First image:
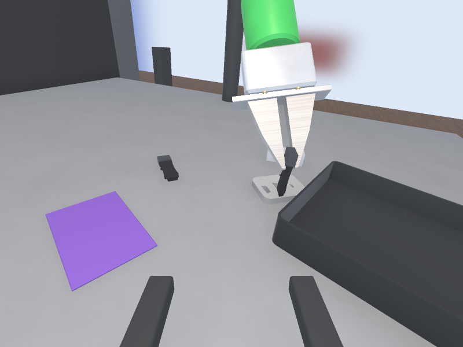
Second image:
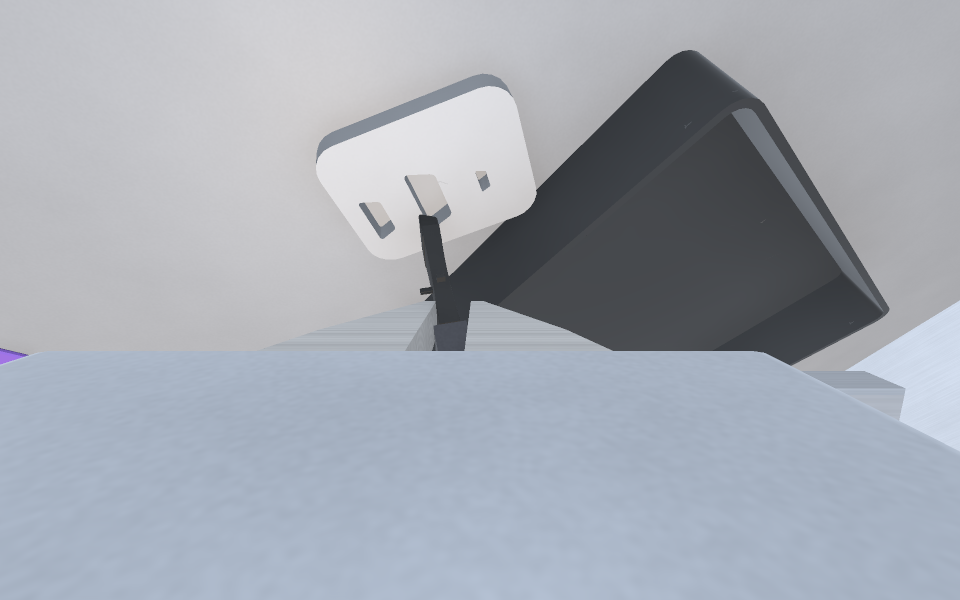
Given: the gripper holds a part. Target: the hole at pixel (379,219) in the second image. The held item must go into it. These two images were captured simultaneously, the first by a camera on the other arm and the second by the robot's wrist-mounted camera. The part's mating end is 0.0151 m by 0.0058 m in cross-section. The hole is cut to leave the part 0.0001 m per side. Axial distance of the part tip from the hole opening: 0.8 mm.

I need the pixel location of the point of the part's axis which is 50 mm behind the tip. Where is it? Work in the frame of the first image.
(291, 154)
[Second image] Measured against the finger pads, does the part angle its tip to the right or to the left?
left
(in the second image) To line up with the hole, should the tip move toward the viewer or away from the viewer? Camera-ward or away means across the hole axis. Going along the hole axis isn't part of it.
toward
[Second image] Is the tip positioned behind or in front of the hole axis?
behind
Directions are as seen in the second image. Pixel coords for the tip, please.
(428, 230)
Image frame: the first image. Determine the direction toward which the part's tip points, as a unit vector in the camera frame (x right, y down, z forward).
[-0.10, 0.80, 0.59]
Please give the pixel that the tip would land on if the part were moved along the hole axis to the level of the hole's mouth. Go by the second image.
(428, 228)
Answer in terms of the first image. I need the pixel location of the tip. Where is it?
(280, 192)
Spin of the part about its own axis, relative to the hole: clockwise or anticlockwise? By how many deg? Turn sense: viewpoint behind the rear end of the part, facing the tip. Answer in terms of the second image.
clockwise, 17°
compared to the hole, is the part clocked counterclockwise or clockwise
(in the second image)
clockwise
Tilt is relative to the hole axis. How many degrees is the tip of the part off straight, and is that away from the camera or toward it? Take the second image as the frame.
5°, toward the camera
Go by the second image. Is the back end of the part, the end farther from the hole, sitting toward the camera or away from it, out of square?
Away from it
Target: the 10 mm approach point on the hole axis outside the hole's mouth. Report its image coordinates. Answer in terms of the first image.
(267, 181)
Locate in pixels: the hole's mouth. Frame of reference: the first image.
(266, 189)
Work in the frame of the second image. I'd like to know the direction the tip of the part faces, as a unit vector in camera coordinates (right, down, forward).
[-0.21, -0.80, 0.56]
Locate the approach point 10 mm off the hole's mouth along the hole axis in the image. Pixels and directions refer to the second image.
(380, 240)
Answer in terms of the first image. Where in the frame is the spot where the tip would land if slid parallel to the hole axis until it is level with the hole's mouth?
(279, 193)
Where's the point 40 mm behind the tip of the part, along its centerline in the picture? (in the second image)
(449, 334)
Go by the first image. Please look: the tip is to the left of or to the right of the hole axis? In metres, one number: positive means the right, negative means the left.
0.0160
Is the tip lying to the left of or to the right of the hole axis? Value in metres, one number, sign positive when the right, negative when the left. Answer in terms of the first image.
0.0160
